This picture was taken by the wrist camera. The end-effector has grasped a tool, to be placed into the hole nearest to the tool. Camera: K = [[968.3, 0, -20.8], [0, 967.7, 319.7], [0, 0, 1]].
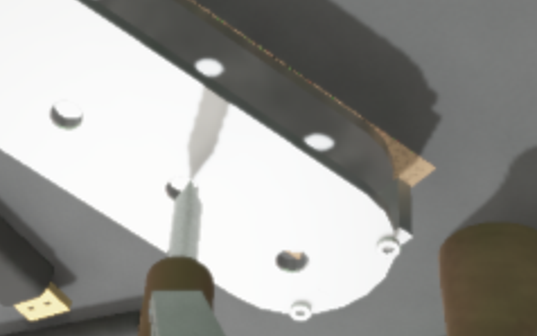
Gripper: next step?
Tilt the tool's back end 3° left and 4° away from the camera, pivoting on its tip. Move the tool 1.1 mm left and 2.4 mm away from the camera. Then guide it straight in.
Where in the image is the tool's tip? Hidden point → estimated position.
[190, 181]
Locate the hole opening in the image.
[182, 190]
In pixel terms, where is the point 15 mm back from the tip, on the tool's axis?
[185, 234]
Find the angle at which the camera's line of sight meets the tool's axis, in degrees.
34
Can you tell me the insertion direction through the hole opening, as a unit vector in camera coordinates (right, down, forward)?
[0.27, -0.71, 0.65]
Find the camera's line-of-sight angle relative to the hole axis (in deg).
39
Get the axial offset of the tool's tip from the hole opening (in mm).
0.2
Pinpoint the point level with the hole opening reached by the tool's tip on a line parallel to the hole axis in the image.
[190, 180]
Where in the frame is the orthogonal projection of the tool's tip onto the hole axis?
[182, 190]
